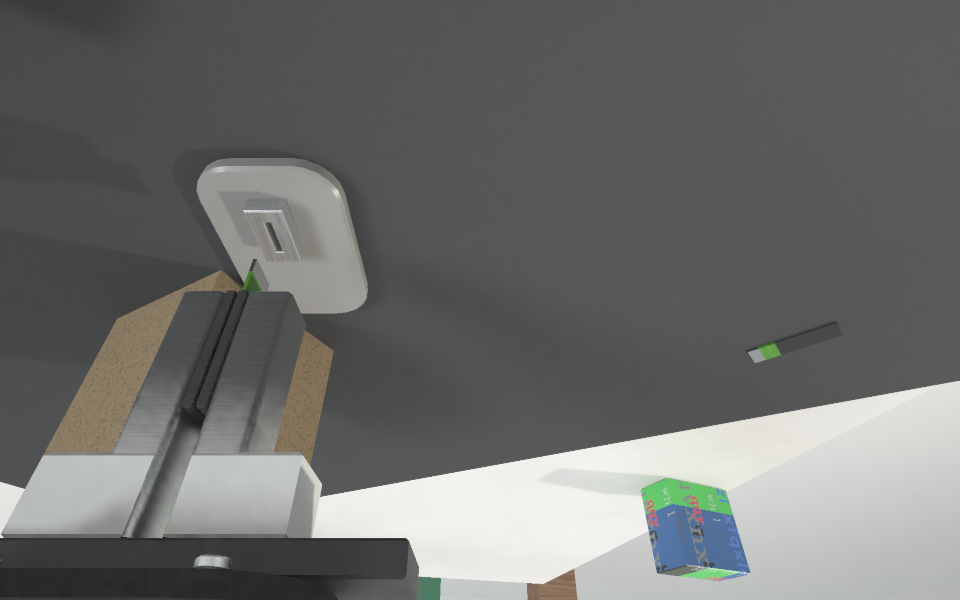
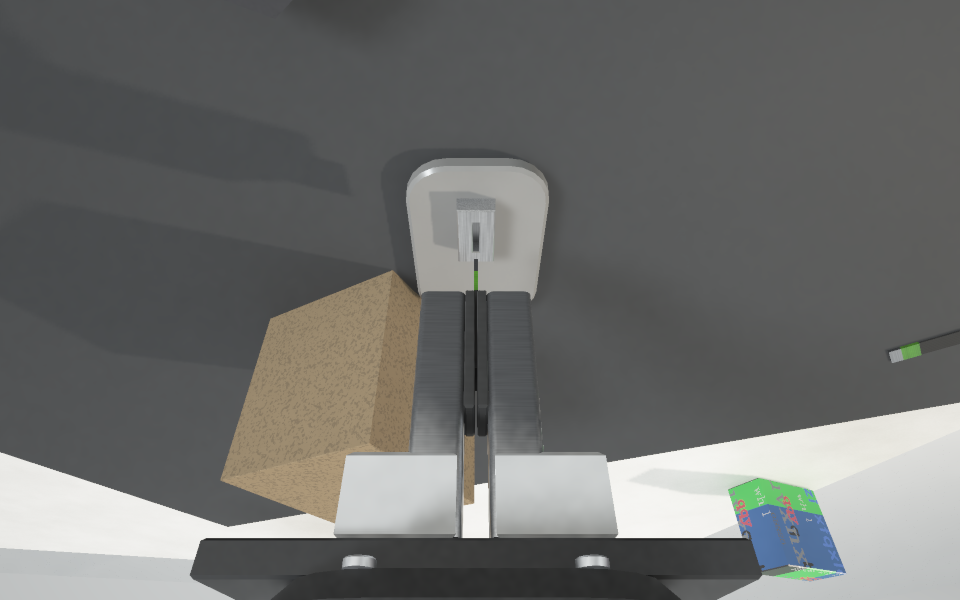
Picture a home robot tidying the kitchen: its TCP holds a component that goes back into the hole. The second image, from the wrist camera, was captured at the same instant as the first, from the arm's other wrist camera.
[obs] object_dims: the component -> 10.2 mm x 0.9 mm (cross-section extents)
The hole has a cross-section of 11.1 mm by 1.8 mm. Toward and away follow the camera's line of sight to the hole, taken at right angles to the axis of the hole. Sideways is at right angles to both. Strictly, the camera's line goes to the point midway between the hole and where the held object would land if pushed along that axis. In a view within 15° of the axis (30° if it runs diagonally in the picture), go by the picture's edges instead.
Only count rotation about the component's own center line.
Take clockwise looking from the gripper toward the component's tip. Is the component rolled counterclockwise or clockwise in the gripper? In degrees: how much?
0.0 deg
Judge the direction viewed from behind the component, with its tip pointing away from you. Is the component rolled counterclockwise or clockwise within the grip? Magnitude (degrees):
0.0 deg
